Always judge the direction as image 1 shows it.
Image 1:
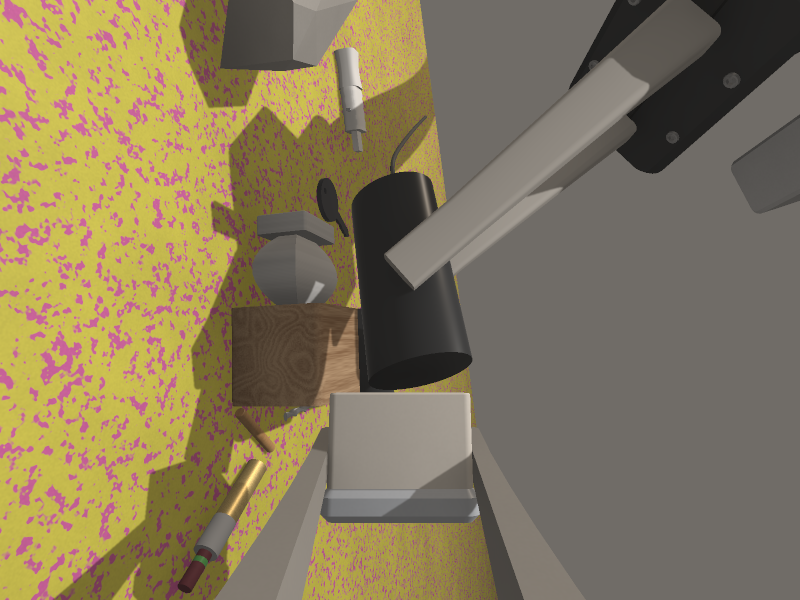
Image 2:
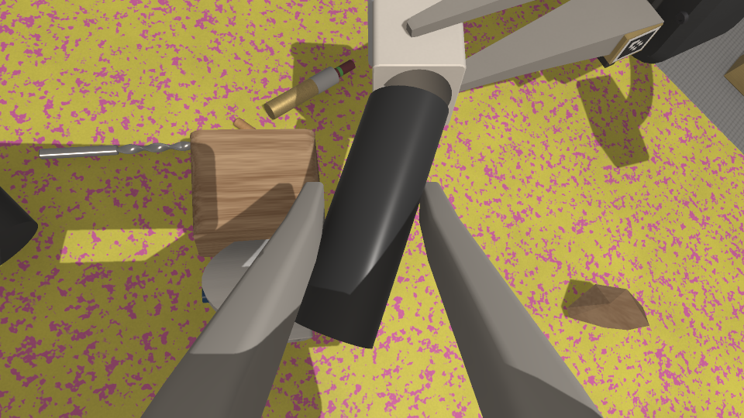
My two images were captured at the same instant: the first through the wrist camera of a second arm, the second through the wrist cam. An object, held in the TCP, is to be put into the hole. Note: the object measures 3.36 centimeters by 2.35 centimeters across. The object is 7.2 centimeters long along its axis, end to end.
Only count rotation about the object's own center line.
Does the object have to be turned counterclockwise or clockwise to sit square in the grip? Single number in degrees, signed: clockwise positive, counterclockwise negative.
+25
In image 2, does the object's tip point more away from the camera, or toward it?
Away
